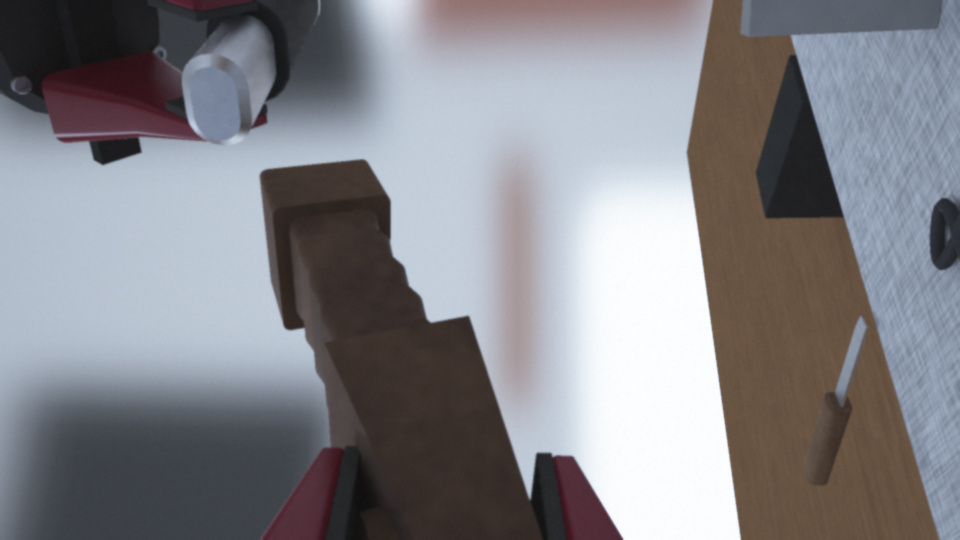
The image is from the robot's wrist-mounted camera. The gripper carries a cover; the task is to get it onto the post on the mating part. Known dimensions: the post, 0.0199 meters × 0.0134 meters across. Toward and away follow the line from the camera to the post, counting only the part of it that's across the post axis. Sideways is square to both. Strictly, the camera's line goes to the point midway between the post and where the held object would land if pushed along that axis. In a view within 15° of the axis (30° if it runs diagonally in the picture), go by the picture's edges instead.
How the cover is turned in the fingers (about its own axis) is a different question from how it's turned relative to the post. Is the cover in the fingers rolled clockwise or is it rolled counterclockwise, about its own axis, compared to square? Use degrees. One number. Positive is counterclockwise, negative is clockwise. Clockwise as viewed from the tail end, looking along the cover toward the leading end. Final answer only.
0
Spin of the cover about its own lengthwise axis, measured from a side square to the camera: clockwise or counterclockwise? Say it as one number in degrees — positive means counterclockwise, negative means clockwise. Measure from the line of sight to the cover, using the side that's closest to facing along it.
-16
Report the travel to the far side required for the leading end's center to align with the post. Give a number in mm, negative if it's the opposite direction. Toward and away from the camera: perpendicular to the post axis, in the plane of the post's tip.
-15.3
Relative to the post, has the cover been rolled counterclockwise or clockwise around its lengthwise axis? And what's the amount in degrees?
0°
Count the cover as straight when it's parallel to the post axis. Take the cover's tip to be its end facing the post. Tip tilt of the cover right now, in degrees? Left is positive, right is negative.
+17°
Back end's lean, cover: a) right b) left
a
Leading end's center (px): (318, 223)
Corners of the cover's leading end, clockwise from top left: (258, 169), (368, 157), (370, 271), (271, 286)
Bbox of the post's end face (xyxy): [189, 67, 240, 140]
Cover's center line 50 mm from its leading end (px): (378, 366)
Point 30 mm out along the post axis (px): (174, 168)
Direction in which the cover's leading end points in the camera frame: [-0.37, -0.54, 0.76]
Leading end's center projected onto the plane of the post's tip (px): (320, 215)
